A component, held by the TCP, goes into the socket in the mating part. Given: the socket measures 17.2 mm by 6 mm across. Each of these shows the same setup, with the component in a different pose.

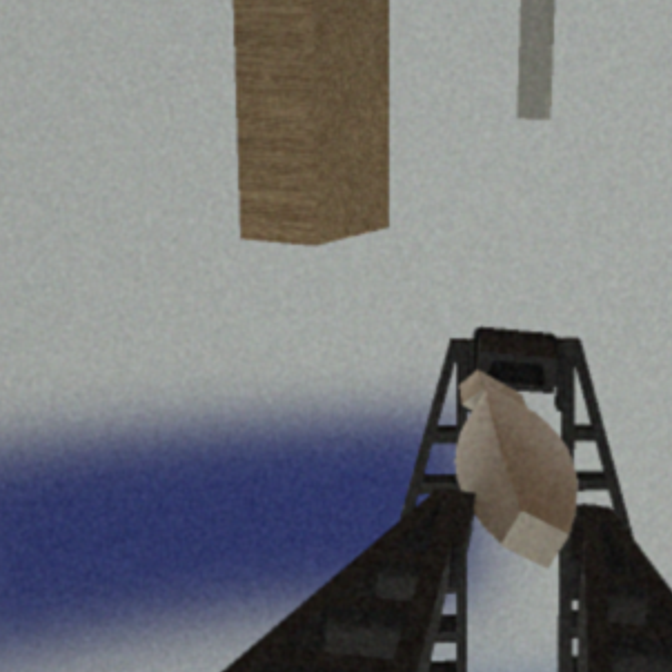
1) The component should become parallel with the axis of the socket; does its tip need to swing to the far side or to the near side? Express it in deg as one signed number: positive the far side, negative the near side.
-1.2

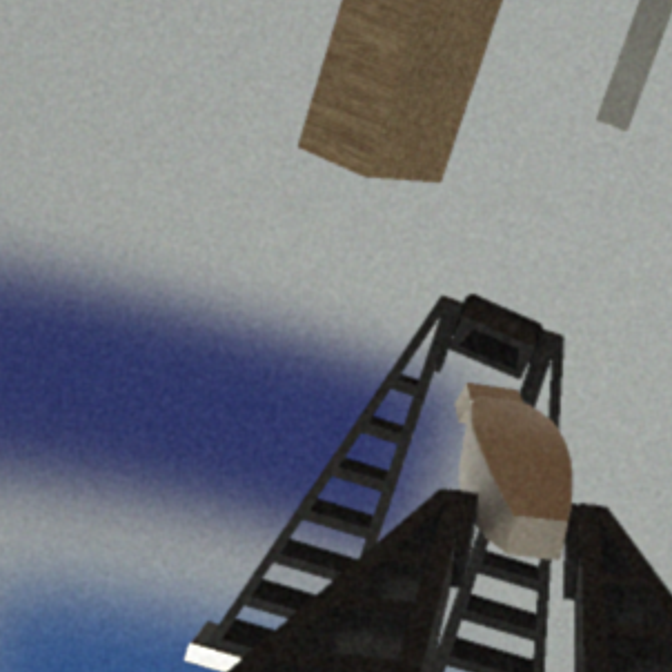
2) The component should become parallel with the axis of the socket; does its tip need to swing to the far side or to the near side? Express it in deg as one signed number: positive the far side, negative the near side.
-5.5

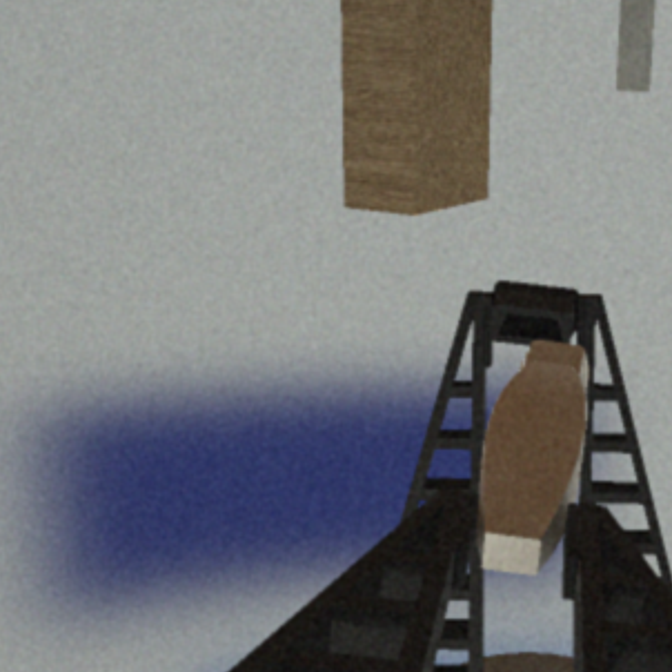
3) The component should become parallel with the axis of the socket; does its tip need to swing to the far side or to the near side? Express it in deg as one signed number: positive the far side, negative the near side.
5.2
